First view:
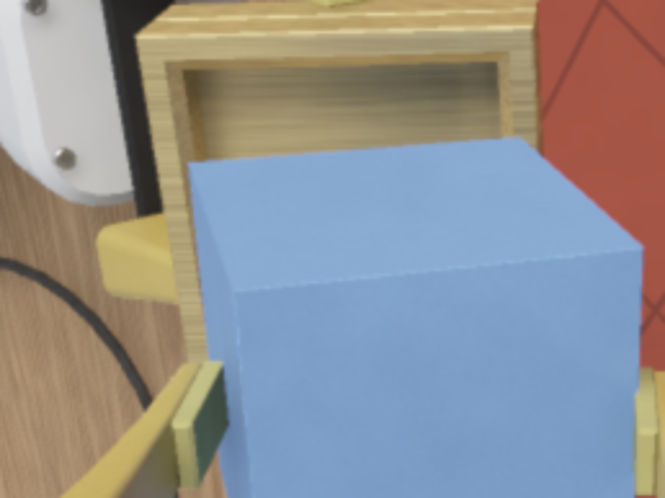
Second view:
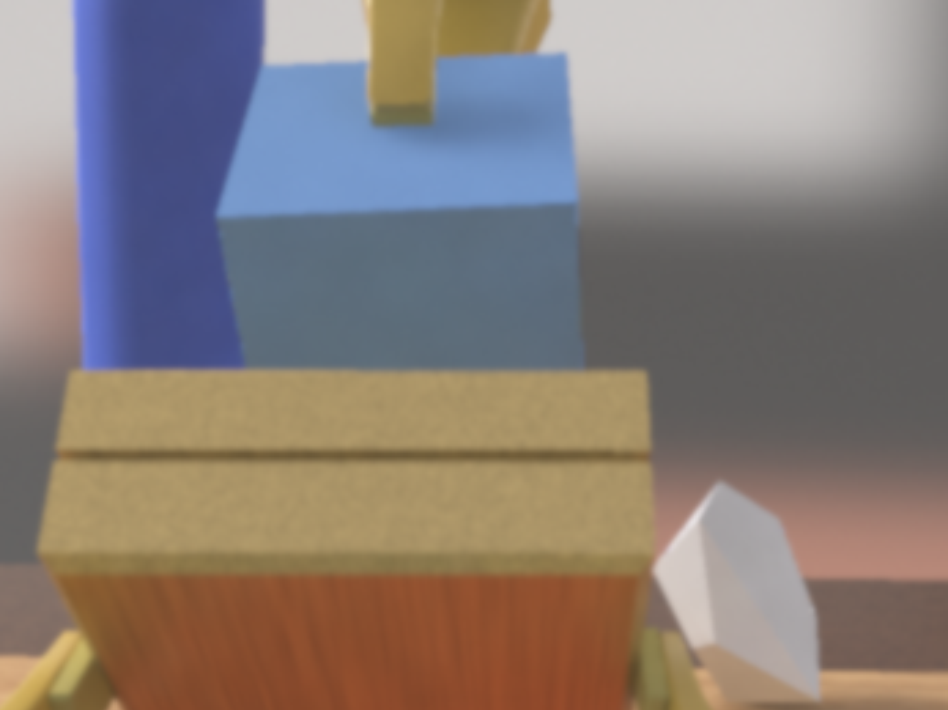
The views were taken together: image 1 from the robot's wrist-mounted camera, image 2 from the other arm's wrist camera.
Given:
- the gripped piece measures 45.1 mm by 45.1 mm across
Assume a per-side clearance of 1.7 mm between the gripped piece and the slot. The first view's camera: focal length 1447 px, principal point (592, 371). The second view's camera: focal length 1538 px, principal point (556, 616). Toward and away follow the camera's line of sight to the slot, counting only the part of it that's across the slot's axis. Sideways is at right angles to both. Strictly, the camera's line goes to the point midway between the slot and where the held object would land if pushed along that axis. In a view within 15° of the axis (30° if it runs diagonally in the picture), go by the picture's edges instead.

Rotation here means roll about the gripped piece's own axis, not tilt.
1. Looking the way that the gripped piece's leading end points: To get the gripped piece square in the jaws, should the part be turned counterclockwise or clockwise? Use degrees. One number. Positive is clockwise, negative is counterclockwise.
0
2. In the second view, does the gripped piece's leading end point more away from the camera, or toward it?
toward
